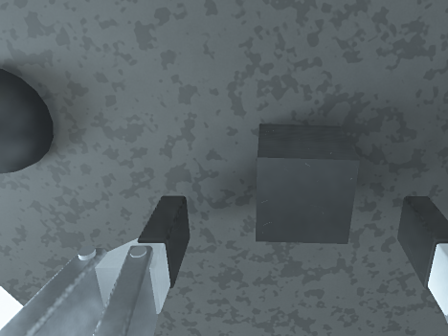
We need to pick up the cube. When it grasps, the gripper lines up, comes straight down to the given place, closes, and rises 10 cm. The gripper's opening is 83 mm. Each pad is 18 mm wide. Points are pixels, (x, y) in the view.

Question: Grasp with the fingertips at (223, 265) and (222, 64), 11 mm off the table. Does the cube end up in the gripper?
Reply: No
